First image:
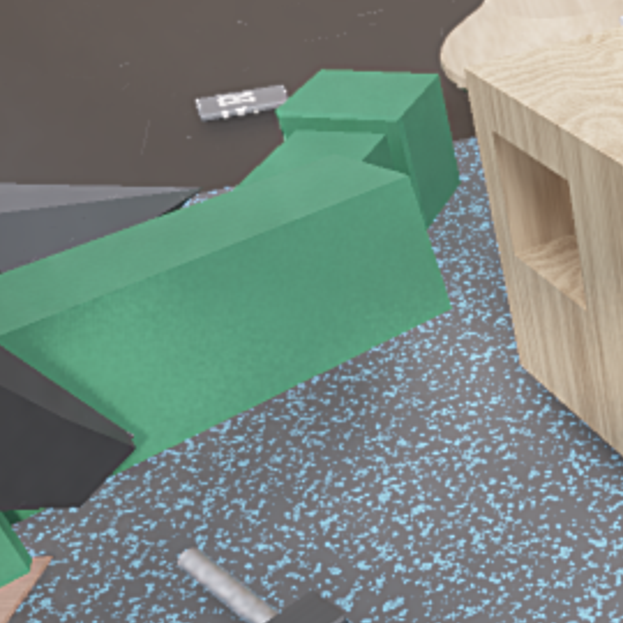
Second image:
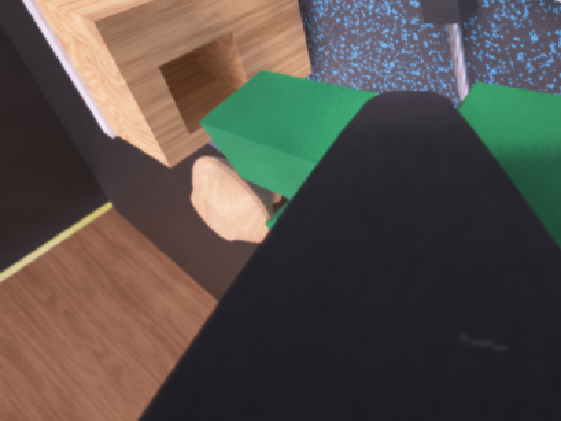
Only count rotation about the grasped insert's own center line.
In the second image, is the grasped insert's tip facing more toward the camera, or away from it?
Away

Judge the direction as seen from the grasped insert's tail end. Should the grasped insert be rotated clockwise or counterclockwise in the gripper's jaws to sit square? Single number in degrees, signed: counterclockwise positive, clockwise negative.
-9.2

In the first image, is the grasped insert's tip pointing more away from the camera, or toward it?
Away

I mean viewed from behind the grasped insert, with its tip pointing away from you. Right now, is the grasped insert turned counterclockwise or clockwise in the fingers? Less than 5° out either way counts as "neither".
Counterclockwise

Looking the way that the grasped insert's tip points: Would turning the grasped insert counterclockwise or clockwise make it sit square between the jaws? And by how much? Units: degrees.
9.2° clockwise

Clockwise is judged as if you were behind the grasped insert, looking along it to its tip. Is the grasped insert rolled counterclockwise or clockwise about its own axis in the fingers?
Counterclockwise
